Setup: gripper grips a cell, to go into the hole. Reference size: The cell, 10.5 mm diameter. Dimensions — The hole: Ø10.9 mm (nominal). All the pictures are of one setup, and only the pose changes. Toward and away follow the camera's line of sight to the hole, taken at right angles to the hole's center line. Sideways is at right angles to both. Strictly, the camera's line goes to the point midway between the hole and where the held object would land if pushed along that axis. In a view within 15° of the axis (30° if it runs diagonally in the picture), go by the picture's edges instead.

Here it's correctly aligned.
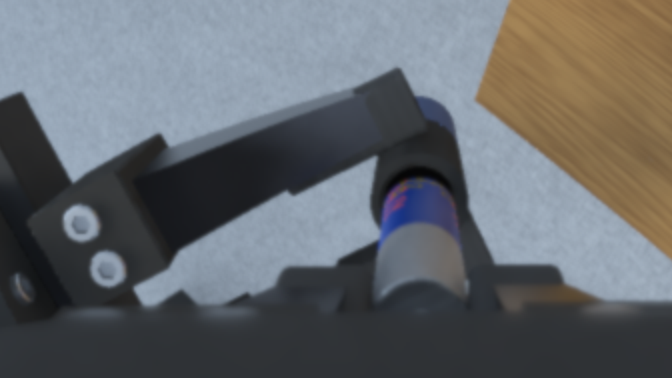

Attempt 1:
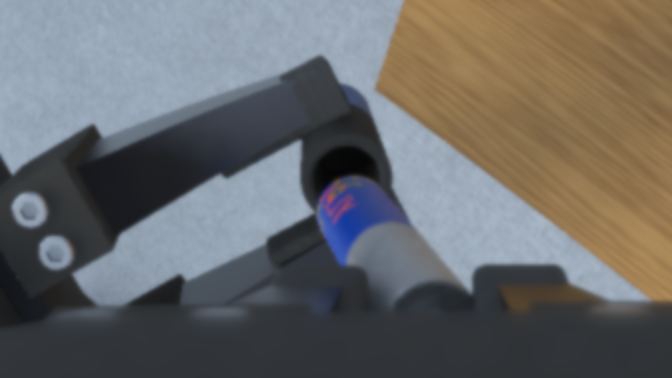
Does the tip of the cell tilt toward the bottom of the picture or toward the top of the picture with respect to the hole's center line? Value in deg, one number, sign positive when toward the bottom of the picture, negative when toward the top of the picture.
-1

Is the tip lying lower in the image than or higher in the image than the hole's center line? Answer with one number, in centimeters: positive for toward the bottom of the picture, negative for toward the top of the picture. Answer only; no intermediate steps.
0.01

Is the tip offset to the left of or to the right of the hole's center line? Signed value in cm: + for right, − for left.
0.00

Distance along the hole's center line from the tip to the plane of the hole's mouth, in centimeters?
Can't tell exactly from nearly end-on: roughly 1.40 to 3.10 cm. A look from the side would help.

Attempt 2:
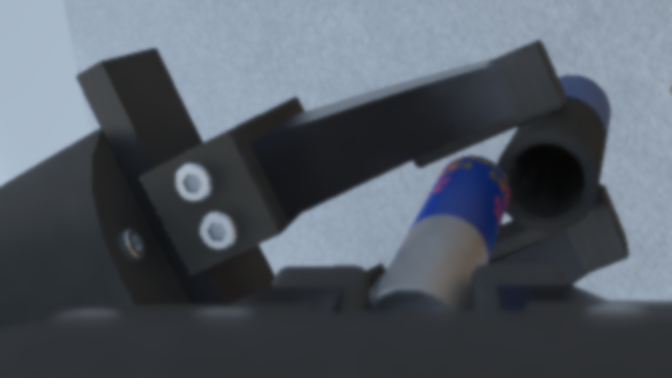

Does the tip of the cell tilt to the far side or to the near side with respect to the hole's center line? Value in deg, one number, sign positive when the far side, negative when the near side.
-4

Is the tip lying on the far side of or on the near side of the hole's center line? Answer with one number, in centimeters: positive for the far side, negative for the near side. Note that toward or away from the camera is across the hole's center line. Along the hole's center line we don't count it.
0.57

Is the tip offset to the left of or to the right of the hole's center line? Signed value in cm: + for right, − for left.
-0.86

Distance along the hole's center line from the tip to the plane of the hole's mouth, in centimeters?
Can't tell exactly from nearly end-on: roughly 0.00 to 1.20 cm. A look from the side would help.

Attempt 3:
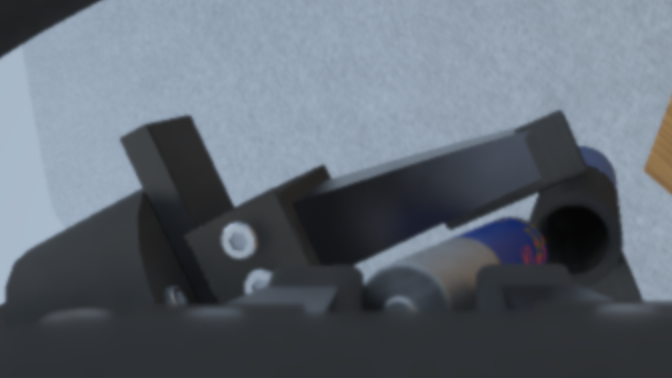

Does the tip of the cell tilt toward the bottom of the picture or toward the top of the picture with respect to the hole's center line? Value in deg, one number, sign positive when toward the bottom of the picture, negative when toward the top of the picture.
4

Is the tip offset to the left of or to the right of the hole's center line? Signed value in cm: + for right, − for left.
-0.87

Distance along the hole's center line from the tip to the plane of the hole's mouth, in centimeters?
Can't tell exactly from nearly end-on: roughly 0.40 to 2.00 cm. A look from the side would help.

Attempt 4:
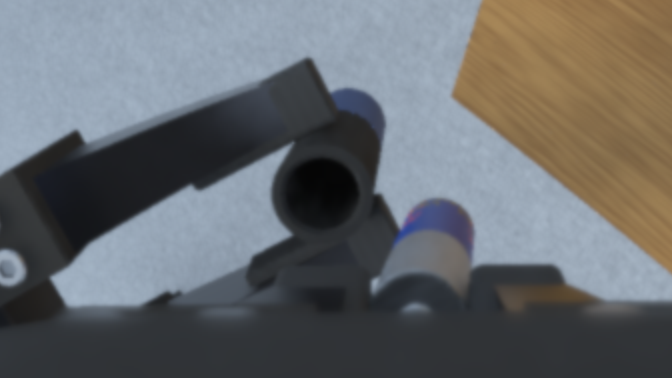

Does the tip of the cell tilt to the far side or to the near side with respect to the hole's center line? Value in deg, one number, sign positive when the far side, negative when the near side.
4

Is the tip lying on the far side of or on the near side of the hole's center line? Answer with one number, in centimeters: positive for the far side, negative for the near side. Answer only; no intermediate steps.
0.31

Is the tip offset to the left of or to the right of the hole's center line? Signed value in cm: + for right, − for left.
1.76

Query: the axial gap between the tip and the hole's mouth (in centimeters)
0.11 cm

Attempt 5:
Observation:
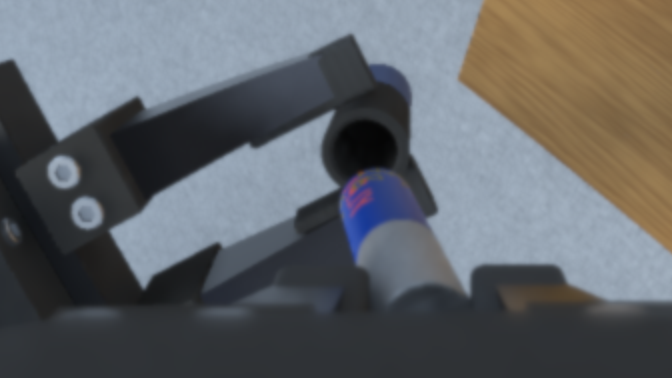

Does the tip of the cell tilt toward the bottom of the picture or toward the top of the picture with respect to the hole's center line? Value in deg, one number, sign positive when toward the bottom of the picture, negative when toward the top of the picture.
-2

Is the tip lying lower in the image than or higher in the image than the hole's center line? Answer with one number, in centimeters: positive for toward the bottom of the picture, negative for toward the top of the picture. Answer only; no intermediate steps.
0.19

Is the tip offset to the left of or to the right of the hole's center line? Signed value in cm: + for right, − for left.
0.28

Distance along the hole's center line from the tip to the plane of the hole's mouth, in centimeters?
Can't tell exactly from nearly end-on: roughly 2.10 to 3.90 cm. A look from the side would help.

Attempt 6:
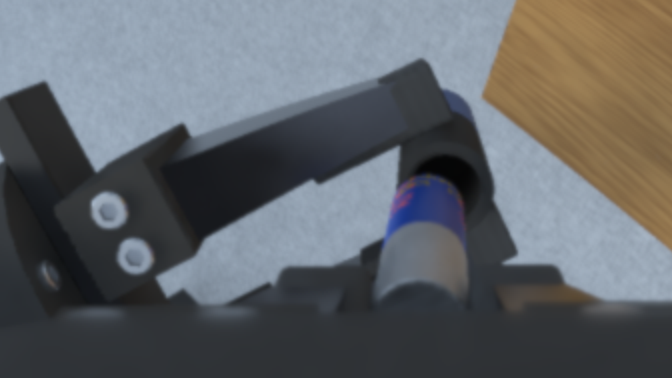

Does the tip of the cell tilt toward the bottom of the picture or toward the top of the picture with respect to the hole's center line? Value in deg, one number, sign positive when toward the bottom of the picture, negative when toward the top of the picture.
-1

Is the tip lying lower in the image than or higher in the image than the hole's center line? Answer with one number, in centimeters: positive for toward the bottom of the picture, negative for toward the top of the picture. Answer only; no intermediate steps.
0.08

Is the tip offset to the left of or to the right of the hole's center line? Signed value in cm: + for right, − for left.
-0.29

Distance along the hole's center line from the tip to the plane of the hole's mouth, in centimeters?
Can't tell exactly from nearly end-on: roughly 0.40 to 2.00 cm. A look from the side would help.

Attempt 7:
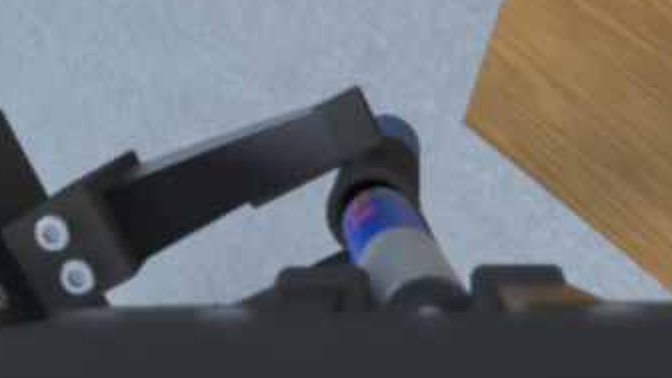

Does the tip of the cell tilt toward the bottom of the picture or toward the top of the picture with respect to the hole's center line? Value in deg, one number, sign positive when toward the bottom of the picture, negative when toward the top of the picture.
1

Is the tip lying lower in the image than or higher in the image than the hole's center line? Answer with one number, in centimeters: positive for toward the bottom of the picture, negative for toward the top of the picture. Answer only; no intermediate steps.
-0.16

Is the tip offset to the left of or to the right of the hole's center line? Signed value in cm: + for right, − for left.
0.14

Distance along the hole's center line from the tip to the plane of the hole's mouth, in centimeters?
Can't tell exactly from nearly end-on: roughly 0.80 to 2.50 cm. A look from the side would help.
